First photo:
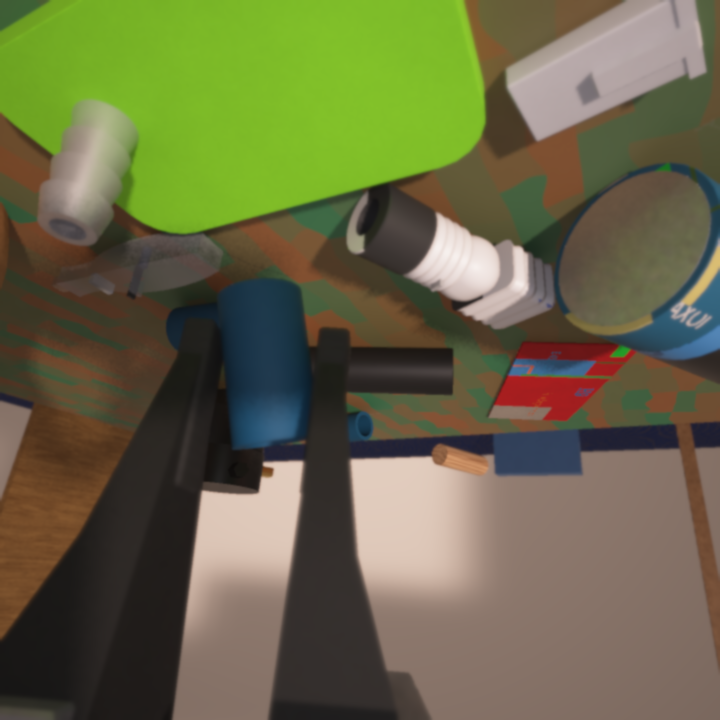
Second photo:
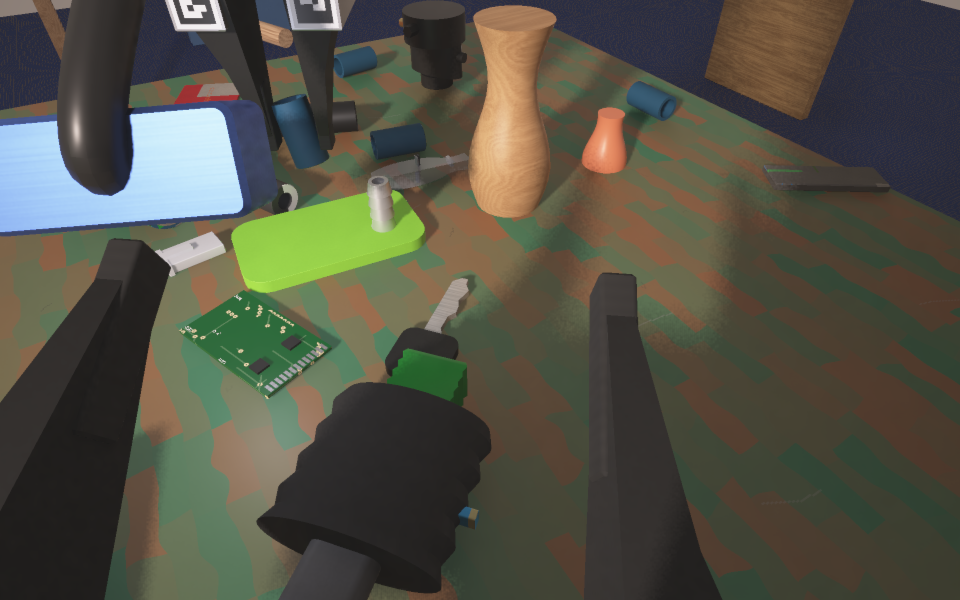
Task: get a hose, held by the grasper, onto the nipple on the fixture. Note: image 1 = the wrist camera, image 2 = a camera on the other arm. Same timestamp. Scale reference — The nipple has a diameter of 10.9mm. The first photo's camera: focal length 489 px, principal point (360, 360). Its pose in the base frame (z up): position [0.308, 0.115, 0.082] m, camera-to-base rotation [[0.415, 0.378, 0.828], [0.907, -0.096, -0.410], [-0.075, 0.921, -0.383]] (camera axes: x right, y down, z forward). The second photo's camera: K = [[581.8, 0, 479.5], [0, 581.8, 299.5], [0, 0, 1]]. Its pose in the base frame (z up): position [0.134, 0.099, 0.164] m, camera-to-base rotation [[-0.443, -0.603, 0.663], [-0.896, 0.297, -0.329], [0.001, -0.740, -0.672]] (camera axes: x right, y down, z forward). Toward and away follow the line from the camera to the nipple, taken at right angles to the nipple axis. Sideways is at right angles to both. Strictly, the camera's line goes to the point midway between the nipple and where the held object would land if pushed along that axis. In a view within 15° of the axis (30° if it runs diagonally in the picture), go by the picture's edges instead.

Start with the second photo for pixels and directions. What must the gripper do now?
Tilt the hose's back end 10.2° right and 13.5° to the near side, pivoting on its leading end. Move the hose 26 mm right and 19 mm to the near side. Then guide it straight on.
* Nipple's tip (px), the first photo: (67, 229)
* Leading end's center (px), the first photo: (259, 293)
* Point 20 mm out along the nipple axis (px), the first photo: (26, 342)
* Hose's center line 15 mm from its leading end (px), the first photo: (269, 373)
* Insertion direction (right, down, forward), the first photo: [0.08, -0.92, 0.38]
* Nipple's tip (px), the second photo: (378, 180)
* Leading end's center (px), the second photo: (312, 162)
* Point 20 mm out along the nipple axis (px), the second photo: (372, 136)
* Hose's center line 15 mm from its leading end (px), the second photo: (299, 128)
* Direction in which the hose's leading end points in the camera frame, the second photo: [0.23, 0.83, 0.51]
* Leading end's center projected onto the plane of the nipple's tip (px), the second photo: (313, 166)
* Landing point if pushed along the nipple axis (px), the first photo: (261, 283)
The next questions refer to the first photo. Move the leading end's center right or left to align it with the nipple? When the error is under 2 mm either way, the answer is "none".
Left
